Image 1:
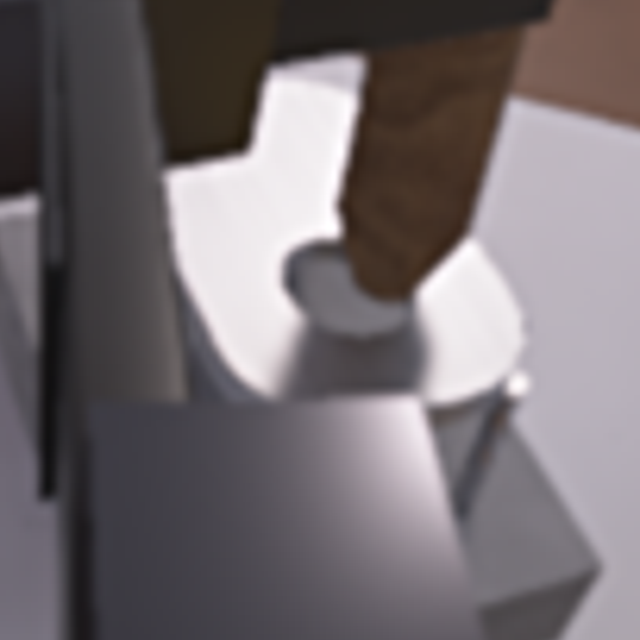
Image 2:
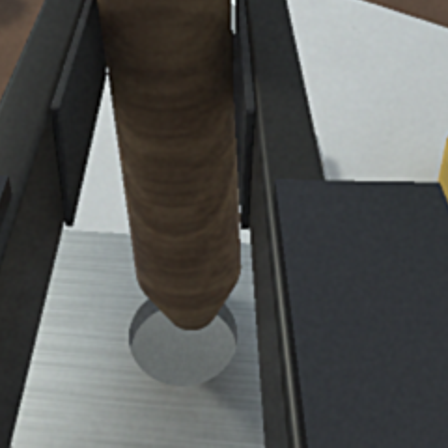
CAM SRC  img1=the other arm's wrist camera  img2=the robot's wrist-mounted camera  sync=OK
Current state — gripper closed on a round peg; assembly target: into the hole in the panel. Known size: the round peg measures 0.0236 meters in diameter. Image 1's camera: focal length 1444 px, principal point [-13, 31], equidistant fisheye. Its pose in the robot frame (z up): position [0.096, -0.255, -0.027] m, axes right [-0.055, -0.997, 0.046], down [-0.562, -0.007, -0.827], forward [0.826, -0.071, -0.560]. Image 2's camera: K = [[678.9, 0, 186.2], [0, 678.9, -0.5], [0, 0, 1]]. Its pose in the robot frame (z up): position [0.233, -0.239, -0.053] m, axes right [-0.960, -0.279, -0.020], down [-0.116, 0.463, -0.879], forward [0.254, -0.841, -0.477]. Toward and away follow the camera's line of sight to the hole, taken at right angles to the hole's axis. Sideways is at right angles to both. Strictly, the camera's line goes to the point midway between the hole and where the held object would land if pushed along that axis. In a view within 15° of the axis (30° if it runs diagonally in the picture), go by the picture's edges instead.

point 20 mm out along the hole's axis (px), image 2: [180, 272]
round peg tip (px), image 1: [385, 280]
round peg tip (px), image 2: [192, 307]
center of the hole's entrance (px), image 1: [348, 282]
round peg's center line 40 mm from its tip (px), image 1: [435, 85]
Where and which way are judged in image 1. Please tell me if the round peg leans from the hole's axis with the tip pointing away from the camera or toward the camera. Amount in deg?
toward, 2°
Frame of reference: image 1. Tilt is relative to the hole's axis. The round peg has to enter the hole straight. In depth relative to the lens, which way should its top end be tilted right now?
Toward the lens
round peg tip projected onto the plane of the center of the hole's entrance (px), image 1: [384, 282]
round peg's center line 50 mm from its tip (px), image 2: [177, 139]
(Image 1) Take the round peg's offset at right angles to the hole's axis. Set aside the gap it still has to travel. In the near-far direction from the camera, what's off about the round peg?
It's too far from the camera.
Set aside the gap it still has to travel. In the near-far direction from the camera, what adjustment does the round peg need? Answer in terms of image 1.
Move it nearer the camera.
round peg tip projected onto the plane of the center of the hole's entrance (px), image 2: [192, 308]
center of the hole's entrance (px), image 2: [183, 333]
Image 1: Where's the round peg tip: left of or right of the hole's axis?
right
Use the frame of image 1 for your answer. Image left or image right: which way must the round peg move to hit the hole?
Image left
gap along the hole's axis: 0.04 cm
